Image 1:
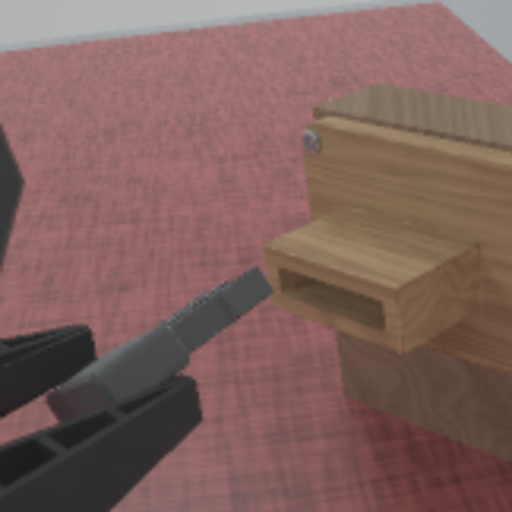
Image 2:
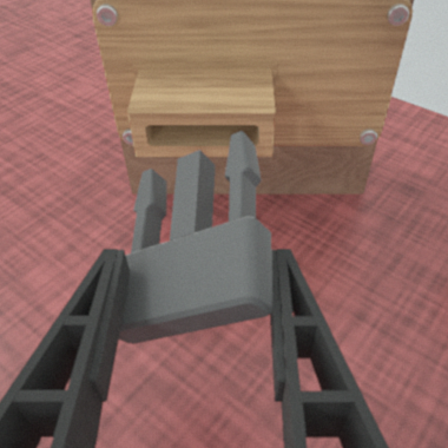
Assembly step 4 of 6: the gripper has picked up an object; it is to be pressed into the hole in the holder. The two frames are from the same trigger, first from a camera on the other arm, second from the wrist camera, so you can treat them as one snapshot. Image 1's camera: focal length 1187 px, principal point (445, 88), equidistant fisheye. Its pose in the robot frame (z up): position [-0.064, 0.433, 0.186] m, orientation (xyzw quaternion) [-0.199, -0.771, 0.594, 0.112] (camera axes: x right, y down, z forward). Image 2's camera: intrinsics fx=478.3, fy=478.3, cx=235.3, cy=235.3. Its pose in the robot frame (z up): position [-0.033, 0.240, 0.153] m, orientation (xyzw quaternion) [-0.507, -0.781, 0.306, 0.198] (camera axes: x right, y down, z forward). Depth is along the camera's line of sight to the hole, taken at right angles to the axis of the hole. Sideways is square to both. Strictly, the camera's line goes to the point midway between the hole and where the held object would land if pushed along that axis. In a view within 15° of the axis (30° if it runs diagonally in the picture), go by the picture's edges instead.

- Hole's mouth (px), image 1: (329, 298)
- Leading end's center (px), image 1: (235, 293)
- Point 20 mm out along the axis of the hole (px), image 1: (271, 327)
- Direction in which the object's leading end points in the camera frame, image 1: [0.63, -0.43, 0.65]
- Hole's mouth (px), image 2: (202, 135)
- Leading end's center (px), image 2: (196, 160)
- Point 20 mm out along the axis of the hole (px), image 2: (199, 174)
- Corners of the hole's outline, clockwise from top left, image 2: (144, 125), (259, 125), (258, 146), (148, 146)
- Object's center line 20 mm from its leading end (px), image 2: (192, 222)
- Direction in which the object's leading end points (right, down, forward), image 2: [0.01, -0.85, 0.52]
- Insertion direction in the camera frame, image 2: [0.00, -0.73, 0.68]
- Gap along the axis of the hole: 29.6 mm
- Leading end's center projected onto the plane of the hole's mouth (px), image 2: (202, 100)
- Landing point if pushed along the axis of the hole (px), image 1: (326, 250)
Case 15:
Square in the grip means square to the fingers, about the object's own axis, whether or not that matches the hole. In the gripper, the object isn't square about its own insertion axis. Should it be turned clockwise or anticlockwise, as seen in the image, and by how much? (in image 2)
clockwise, 31°
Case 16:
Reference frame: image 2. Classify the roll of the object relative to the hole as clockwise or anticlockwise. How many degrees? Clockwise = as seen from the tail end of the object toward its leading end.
31° anticlockwise
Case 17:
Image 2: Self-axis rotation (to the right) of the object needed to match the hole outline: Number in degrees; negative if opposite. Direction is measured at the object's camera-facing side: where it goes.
31
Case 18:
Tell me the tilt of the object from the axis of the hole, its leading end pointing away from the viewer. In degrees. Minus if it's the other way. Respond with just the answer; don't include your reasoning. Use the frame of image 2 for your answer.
-11
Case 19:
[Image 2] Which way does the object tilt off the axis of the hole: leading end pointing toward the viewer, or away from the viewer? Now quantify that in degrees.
11° toward
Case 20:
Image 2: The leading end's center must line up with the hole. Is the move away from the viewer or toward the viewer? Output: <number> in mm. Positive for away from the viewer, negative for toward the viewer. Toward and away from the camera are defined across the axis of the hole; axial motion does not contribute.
13.1
